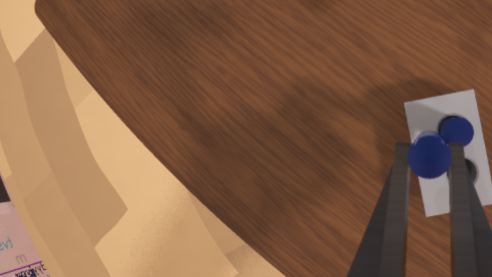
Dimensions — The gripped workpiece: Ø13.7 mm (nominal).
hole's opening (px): [461, 173]
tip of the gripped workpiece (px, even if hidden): [429, 144]
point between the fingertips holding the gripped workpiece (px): [429, 148]
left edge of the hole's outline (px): [446, 173]
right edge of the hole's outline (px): [477, 173]
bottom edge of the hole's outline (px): [461, 188]

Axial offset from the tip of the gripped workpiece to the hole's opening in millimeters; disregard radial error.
Unclear when looking along the axis: about 16 to 42 mm. A side view would settle it.
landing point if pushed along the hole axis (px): [429, 141]
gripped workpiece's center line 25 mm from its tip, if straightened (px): [429, 147]

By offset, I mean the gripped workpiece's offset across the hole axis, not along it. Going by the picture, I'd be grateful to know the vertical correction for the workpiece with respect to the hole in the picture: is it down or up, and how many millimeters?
Down, 16.9 mm

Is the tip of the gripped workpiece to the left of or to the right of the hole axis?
left

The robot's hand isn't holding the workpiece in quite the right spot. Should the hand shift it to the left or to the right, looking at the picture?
It should shift it to the right.
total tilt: 0°
